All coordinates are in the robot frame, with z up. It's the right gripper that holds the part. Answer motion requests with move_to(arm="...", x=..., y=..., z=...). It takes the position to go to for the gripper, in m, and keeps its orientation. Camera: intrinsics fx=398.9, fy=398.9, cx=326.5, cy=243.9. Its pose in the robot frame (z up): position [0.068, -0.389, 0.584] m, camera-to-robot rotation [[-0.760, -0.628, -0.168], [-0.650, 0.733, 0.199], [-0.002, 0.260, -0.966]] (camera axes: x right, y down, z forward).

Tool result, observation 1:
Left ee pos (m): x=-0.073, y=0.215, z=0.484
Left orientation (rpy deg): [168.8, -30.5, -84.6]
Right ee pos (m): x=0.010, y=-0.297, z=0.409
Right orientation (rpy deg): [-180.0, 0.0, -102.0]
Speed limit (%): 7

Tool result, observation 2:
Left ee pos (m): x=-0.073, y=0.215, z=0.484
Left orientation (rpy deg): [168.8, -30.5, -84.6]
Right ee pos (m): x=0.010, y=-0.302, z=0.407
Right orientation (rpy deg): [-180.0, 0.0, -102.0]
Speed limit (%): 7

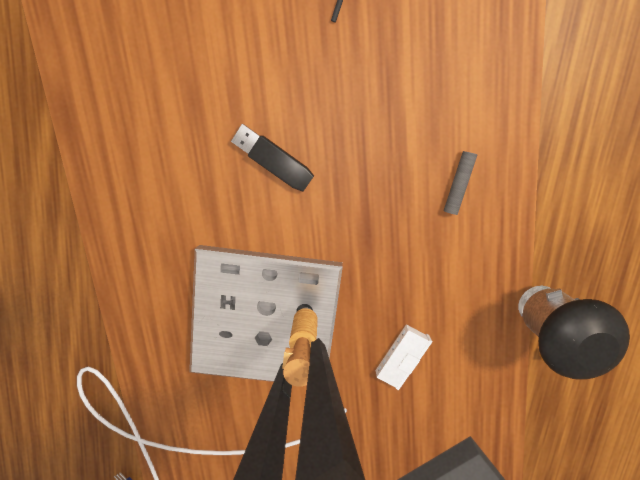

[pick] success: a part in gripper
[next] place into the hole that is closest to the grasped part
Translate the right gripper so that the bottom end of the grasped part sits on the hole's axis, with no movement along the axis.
move_to(arm="right", x=0.010, y=-0.300, z=0.407)

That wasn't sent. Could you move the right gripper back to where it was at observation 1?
move_to(arm="right", x=0.010, y=-0.297, z=0.409)
